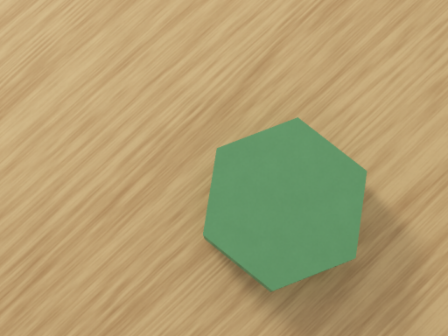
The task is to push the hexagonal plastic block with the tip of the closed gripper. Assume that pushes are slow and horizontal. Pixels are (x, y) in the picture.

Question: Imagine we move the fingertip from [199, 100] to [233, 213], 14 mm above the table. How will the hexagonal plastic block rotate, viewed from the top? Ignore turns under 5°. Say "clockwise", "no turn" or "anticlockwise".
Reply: anticlockwise
